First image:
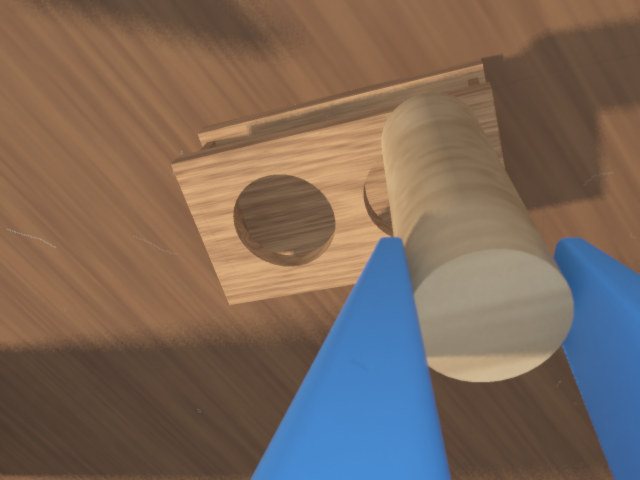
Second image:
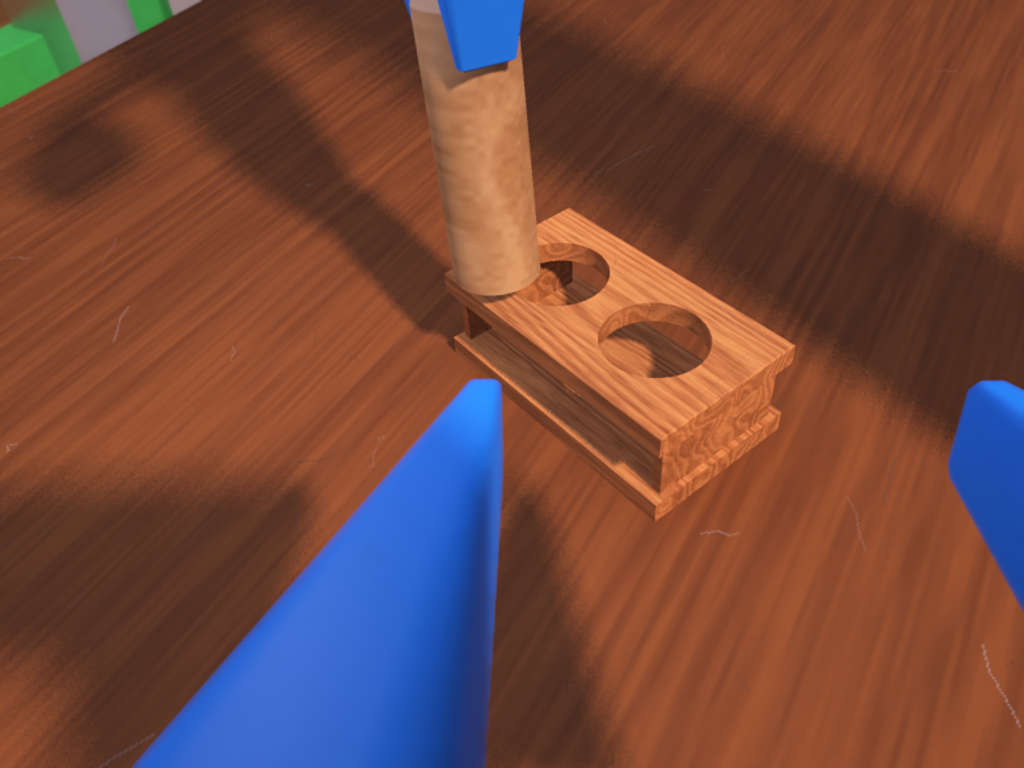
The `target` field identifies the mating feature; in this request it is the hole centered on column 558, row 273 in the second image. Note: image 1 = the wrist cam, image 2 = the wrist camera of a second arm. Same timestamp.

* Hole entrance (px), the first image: (418, 195)
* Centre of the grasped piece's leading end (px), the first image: (430, 140)
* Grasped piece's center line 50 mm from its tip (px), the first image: (460, 232)
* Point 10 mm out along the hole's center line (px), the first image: (418, 210)
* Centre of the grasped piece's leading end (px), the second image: (496, 271)
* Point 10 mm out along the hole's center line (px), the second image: (557, 246)
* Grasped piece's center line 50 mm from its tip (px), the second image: (476, 108)
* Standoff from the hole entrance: 6.3 mm
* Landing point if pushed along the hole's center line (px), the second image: (498, 287)
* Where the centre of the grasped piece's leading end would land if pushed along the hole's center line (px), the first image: (430, 132)

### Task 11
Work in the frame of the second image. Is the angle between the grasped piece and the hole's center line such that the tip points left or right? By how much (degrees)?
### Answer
Right, 1°

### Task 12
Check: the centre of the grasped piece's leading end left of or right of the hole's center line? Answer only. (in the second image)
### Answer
Left

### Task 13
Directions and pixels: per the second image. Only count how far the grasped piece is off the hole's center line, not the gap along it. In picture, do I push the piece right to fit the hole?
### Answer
Yes

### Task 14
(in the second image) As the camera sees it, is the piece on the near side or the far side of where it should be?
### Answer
the near side

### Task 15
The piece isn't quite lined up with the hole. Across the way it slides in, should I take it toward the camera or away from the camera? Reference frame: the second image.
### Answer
away

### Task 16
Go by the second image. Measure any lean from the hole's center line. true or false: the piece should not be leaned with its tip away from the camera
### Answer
false

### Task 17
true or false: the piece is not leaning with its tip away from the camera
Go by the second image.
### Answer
true

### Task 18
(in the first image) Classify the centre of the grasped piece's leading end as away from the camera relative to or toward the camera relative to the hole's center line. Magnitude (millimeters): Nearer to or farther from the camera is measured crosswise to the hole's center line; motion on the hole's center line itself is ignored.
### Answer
Toward, 18.7 mm

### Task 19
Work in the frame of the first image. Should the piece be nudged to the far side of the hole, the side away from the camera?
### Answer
Yes
